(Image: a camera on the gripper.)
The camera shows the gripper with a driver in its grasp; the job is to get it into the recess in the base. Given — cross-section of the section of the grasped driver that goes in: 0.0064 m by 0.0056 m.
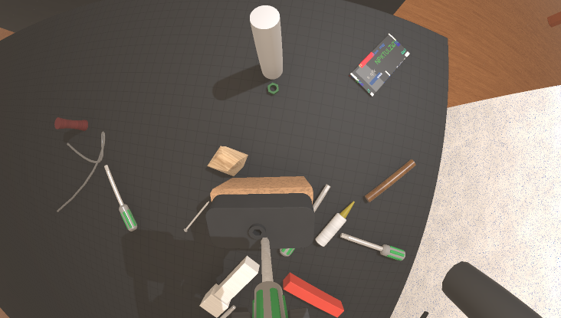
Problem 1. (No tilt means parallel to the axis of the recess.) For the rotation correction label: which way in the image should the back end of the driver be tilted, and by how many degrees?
Left, 3.3°
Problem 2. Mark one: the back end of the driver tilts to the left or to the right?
right
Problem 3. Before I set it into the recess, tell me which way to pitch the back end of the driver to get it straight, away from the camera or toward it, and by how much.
Away from the camera by 14.4°
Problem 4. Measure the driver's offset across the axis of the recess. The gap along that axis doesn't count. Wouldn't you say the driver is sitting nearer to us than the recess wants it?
No
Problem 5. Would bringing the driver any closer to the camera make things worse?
No
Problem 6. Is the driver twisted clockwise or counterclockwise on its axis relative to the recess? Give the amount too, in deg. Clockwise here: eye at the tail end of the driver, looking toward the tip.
Hard to tell from this view: somewhere between 10.0 degrees clockwise and 28.0 degrees counterclockwise. I'd look again from closer, or from another side.
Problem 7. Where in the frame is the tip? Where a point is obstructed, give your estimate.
(265, 240)
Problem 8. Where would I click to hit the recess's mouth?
(257, 232)
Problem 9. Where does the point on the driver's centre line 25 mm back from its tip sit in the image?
(265, 255)
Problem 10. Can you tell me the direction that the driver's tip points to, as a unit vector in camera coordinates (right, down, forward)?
[-0.06, -0.16, 0.99]
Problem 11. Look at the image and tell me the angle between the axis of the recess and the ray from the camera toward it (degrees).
37.4
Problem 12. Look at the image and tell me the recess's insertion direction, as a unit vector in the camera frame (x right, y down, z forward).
[0.03, -0.39, 0.92]
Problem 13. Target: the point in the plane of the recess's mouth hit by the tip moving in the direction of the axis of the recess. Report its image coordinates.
(265, 238)
